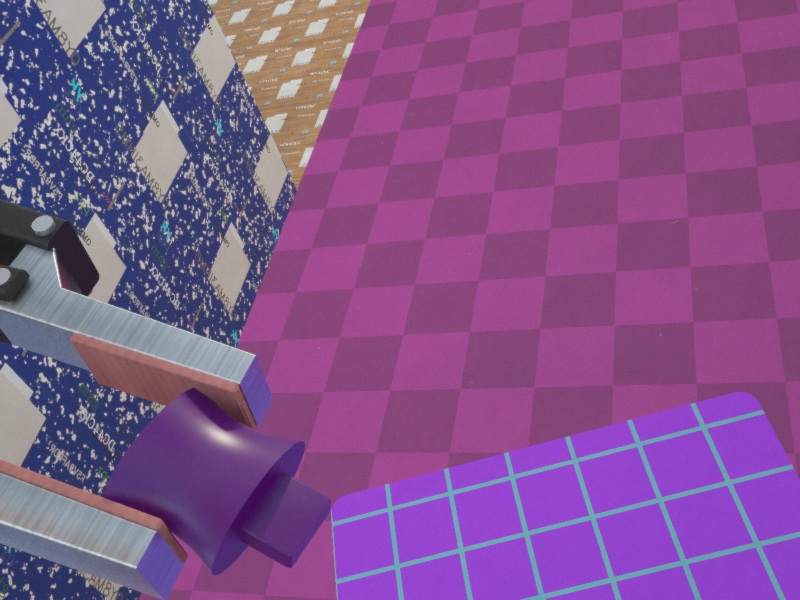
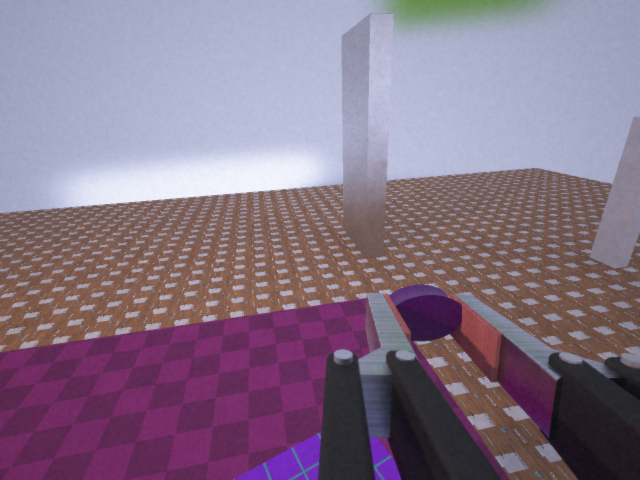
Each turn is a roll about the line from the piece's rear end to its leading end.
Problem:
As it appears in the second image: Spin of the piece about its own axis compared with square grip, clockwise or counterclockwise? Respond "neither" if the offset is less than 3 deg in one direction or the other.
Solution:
Counterclockwise
